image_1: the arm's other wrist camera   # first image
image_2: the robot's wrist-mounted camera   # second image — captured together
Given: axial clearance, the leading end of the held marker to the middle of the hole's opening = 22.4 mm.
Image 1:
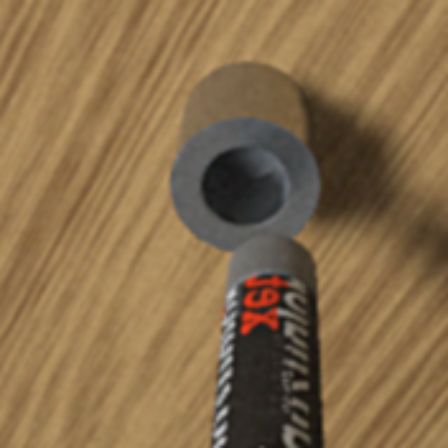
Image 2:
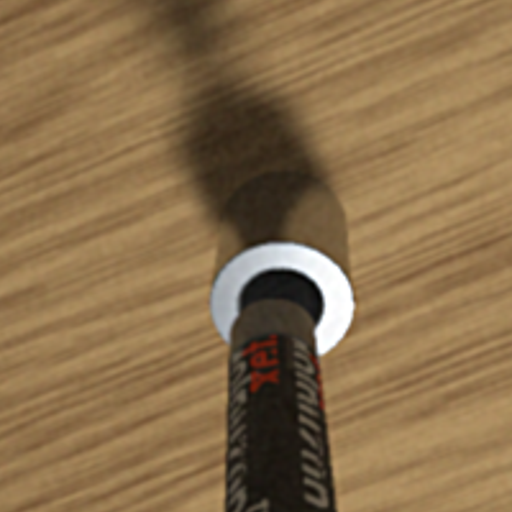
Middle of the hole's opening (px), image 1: [244, 188]
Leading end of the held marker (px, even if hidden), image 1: [272, 269]
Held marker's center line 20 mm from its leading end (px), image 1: [270, 336]
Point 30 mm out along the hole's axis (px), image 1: [241, 262]
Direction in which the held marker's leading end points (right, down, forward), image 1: [0.02, -0.44, 0.90]
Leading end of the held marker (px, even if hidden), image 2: [272, 334]
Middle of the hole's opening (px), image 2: [281, 305]
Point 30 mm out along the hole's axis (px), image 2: [278, 394]
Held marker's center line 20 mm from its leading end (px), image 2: [275, 397]
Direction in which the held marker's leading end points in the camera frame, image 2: [-0.05, -0.35, 0.94]
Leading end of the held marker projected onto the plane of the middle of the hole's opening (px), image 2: [275, 273]
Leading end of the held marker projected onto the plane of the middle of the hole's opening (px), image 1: [272, 214]

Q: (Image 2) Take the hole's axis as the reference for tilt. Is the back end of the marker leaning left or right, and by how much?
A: Right, 3°

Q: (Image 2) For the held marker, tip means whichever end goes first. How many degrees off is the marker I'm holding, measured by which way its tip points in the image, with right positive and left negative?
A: -3°

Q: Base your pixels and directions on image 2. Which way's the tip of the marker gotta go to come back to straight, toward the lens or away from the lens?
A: Toward

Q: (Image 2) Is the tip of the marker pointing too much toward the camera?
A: No

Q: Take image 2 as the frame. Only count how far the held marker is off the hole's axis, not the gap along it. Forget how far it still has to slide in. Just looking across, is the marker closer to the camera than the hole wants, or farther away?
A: closer

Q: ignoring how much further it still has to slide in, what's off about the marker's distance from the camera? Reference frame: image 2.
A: it's too close
